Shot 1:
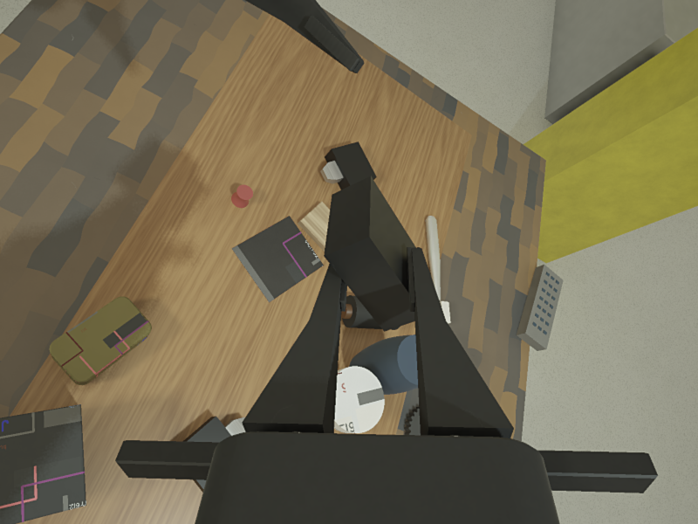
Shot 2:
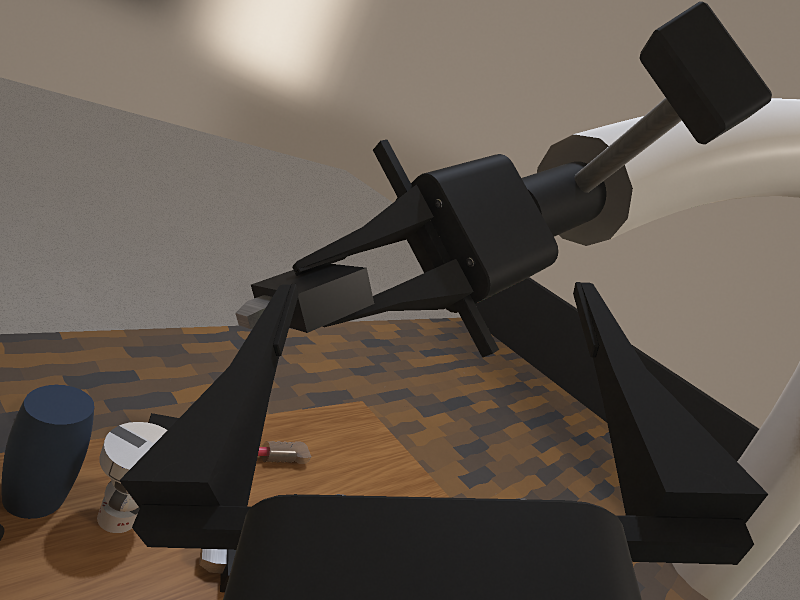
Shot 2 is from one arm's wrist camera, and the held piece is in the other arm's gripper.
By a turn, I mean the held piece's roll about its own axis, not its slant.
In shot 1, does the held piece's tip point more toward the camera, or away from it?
Away

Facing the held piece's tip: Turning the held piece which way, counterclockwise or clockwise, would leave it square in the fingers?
Counterclockwise

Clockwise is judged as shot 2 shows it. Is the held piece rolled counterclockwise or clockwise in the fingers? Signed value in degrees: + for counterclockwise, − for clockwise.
-27.5

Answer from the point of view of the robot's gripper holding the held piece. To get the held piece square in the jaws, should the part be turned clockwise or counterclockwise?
Clockwise

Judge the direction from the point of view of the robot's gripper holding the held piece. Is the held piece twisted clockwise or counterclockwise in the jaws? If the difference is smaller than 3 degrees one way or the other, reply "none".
Counterclockwise
